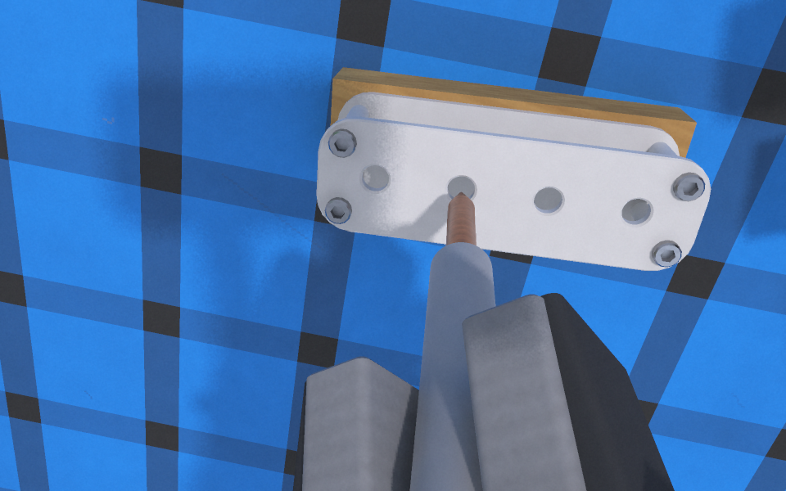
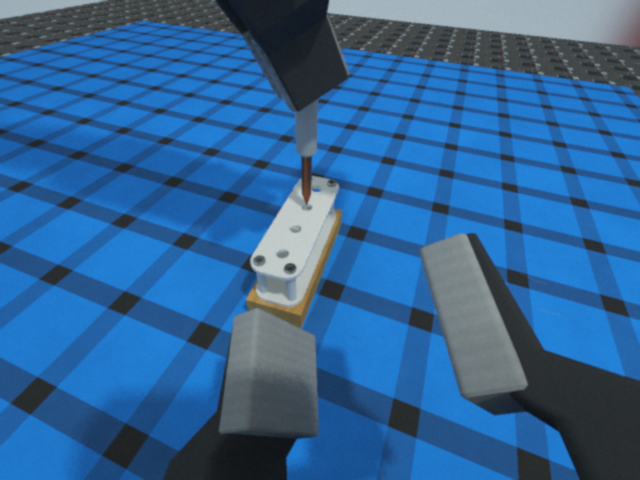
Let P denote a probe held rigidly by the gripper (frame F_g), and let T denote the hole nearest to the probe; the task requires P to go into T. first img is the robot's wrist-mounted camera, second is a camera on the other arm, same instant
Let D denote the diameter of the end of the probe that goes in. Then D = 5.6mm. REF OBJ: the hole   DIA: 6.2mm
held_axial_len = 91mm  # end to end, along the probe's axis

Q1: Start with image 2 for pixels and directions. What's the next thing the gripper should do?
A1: It's lined up and straight, so slide it straight in.

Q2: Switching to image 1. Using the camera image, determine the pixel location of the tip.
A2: (461, 193)

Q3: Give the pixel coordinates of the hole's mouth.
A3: (461, 190)

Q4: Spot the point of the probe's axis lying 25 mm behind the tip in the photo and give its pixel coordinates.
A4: (461, 243)

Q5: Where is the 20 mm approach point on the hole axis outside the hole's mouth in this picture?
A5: (459, 227)

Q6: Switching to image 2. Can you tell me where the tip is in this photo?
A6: (306, 204)

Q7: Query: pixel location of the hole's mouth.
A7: (306, 207)

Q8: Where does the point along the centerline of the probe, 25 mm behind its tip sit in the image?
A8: (306, 168)

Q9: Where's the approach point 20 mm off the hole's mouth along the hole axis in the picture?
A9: (306, 178)

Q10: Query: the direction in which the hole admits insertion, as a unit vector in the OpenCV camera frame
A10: [-0.03, 0.70, 0.71]

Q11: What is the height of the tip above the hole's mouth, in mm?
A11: 2

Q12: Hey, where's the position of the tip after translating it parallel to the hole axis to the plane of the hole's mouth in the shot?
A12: (306, 207)

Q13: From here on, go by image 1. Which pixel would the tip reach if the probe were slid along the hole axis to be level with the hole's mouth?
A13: (461, 190)

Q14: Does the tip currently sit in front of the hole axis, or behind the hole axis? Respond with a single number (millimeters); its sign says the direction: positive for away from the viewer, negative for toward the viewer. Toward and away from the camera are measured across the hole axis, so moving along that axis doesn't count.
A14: 0
